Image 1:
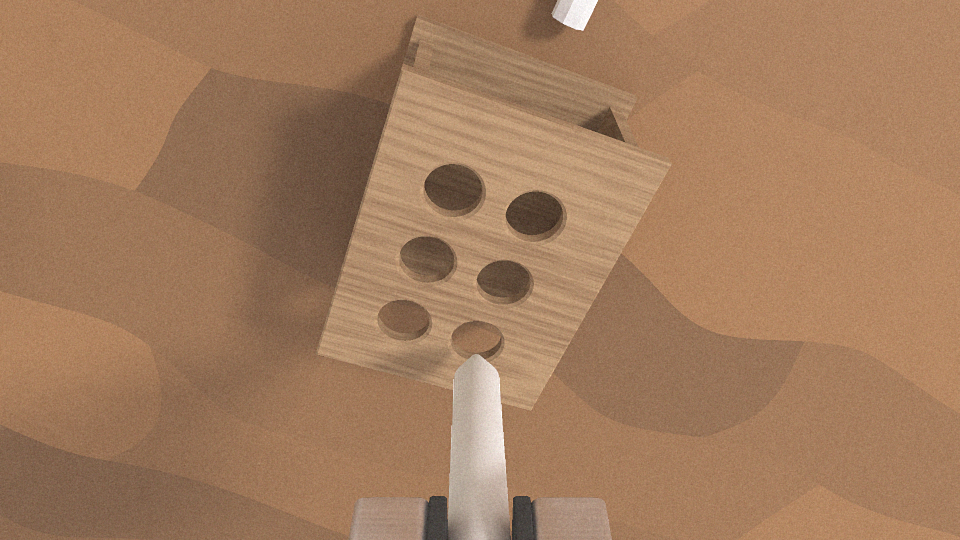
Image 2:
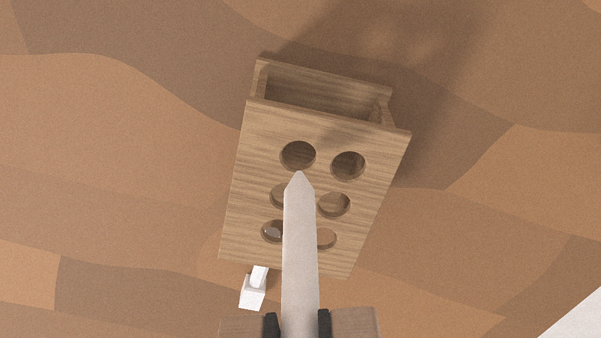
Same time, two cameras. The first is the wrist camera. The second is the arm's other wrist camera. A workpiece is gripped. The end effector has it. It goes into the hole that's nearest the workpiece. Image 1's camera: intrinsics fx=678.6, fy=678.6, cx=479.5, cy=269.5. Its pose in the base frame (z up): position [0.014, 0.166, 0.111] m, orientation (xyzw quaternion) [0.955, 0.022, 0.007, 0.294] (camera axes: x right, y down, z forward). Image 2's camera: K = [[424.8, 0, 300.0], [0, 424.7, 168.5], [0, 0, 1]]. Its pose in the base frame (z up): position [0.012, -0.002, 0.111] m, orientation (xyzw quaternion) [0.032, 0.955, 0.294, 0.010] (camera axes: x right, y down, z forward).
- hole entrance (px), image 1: [476, 343]
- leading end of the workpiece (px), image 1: [476, 358]
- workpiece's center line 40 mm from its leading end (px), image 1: [478, 493]
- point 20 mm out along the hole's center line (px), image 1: [475, 410]
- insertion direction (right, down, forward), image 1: [0.00, -0.56, 0.83]
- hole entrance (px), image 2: [298, 156]
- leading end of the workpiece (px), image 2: [299, 173]
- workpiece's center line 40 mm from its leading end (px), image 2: [300, 294]
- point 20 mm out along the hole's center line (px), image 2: [298, 196]
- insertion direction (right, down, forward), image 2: [0.00, -0.56, 0.83]
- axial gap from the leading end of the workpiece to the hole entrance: 0.7 cm
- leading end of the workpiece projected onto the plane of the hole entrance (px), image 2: [299, 160]
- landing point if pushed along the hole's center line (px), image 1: [476, 337]
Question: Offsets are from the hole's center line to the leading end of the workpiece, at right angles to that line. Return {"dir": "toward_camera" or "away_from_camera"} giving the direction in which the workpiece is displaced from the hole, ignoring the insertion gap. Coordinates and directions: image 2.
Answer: {"dir": "away_from_camera"}
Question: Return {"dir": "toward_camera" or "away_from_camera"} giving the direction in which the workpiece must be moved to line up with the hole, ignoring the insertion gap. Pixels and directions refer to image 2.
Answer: {"dir": "toward_camera"}
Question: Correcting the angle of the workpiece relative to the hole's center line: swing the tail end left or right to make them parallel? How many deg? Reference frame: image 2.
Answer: left, 1 degree
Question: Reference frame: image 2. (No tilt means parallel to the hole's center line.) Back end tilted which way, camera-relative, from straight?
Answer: Away from the camera.
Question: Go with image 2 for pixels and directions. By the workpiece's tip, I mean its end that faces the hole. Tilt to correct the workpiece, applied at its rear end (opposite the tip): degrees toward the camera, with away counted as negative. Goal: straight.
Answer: 11°
